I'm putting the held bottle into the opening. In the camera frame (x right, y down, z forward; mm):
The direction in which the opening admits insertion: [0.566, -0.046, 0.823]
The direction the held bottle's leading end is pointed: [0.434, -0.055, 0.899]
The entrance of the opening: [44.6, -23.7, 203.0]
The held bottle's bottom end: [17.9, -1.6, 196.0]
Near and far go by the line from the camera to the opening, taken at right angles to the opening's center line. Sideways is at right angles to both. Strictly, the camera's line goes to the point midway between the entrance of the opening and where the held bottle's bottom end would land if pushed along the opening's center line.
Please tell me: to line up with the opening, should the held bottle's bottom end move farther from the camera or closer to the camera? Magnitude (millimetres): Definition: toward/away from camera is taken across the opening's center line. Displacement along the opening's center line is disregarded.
closer, 17 mm
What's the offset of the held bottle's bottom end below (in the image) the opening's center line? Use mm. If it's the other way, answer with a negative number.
22
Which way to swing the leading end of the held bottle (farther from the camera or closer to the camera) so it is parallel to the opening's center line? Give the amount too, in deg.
closer, 9°
